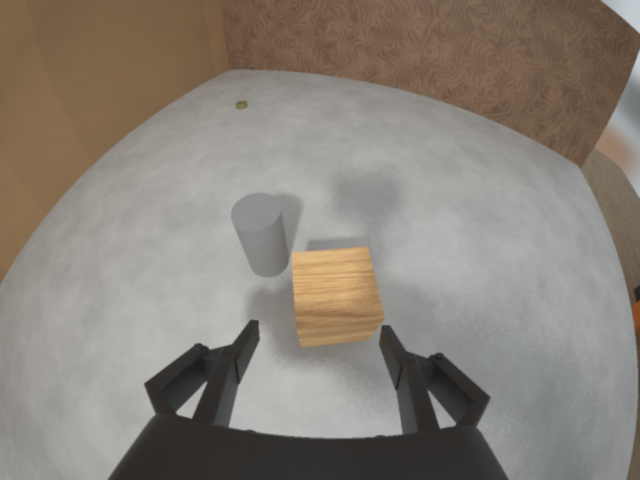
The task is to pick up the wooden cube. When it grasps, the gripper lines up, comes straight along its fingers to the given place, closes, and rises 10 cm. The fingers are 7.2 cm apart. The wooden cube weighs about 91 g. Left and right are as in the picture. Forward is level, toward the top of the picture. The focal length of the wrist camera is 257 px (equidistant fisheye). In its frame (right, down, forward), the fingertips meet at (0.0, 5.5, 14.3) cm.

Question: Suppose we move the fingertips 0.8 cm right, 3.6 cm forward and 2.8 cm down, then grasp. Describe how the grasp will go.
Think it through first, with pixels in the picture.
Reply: Open fingertips: (281, 294) and (377, 298)
Their height above the table: 2.3 cm
Way in: clear.
The fingers overlap it by 4.5 cm from their tips.
Width at the pads: 5.6 cm
Once gripped, the pads press on it head-on.
Weight: about 91 g
Center of mass: (333, 300)
The pads can hold that.
Answer: It's held firmly, and lifts cleanly.

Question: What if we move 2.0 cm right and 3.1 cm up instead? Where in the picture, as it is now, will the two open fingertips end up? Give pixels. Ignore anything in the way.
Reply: (287, 315) and (431, 316)

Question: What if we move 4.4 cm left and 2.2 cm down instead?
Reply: (206, 334) and (307, 344)

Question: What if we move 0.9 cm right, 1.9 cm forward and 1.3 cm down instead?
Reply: (279, 308) and (386, 312)
